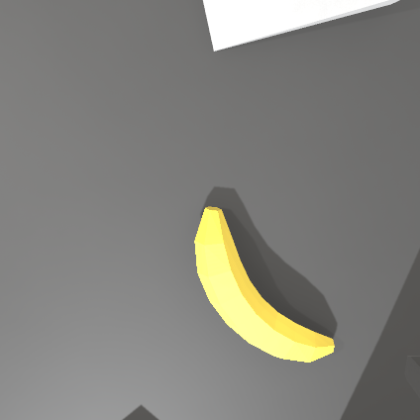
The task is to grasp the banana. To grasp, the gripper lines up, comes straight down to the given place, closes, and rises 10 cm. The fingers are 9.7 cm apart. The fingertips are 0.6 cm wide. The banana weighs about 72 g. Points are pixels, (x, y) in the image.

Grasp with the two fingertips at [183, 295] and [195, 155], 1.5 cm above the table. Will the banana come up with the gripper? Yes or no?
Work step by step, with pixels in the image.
Way in: clear.
Between the pads: nothing. They close 0.4 cm to the side of it.
Answer: No
